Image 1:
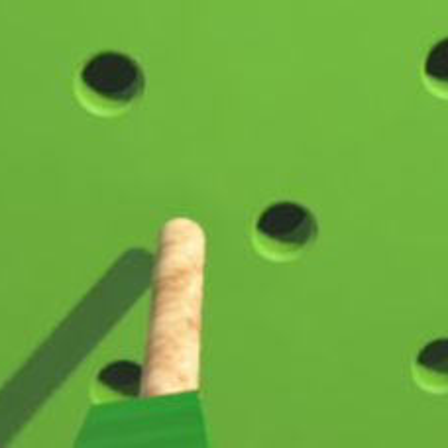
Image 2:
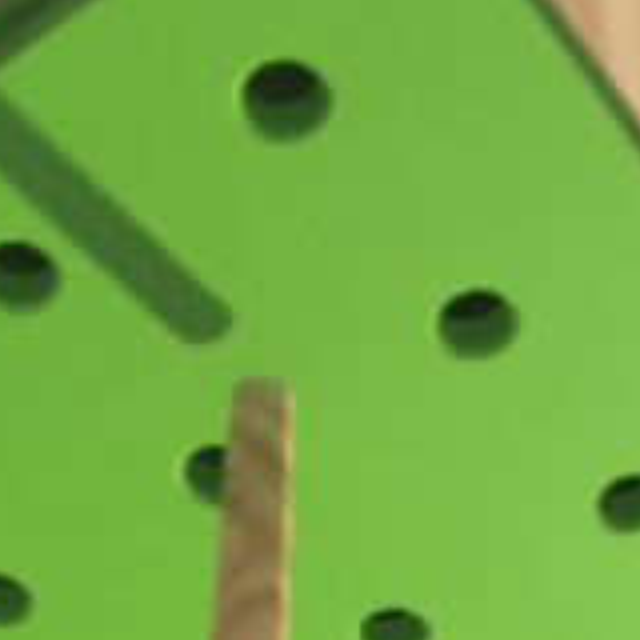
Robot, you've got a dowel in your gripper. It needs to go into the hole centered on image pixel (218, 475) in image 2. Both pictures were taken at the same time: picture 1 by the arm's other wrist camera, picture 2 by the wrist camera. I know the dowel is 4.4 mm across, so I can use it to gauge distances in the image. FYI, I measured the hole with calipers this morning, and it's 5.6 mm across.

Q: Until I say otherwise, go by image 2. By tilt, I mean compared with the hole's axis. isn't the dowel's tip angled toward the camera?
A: no
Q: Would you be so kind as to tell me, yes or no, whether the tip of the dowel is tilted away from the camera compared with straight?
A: Yes
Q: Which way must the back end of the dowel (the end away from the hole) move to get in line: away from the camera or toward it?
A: Away from the camera
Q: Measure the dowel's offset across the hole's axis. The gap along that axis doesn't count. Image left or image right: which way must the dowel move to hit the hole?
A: Image left
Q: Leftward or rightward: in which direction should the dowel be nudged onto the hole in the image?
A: Leftward
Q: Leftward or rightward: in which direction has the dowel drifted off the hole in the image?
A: Rightward
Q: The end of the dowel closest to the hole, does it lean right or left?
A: It leans right.
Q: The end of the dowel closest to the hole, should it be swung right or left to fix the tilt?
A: It should be swung left.
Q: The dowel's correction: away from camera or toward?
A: Away from the camera.
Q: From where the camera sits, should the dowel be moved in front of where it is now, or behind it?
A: behind
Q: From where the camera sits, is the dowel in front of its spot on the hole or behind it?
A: in front
